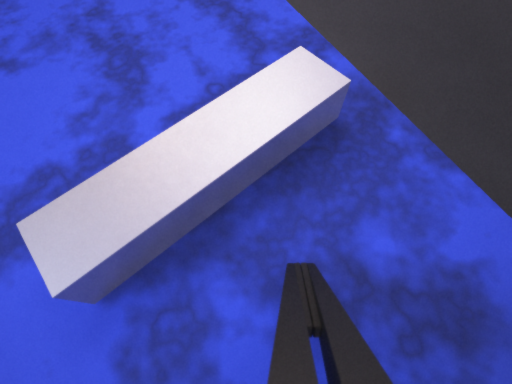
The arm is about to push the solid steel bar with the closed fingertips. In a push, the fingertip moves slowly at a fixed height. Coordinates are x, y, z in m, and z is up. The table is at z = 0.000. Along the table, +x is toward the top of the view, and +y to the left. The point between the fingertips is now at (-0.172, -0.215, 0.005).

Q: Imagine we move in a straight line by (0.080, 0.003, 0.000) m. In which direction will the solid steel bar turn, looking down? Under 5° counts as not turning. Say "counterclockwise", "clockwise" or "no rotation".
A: counterclockwise
